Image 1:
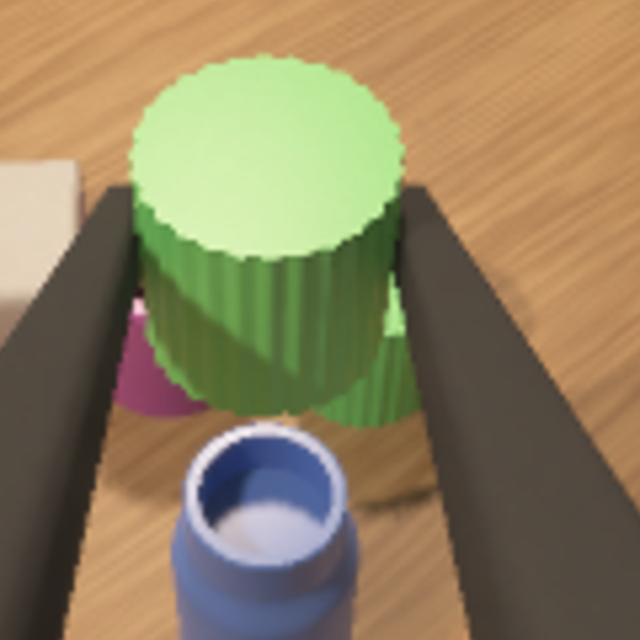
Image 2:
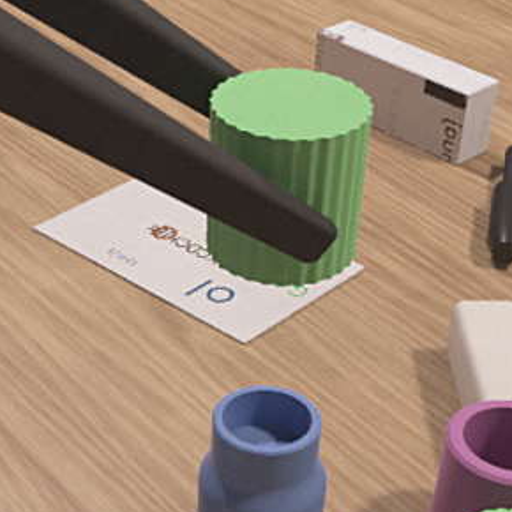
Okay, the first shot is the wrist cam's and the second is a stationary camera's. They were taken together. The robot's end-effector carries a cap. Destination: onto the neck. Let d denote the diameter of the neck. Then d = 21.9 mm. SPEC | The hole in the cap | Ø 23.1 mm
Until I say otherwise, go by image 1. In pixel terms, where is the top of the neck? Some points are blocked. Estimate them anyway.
(265, 492)
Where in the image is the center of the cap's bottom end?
(266, 316)
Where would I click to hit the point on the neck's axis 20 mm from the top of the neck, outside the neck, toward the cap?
(265, 411)
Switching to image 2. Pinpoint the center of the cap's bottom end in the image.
(280, 245)
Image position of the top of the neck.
(267, 417)
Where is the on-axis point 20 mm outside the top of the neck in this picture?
(273, 335)
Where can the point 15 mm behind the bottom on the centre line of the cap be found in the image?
(286, 169)
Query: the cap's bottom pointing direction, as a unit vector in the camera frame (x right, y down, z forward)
[-0.02, 0.76, 0.65]
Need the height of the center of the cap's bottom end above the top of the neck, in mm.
39.6
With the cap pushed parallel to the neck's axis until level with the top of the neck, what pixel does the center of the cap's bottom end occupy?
(267, 418)
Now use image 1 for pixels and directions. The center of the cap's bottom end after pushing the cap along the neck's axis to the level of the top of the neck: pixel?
(266, 492)
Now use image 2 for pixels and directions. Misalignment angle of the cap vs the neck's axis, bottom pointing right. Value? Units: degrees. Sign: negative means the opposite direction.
0
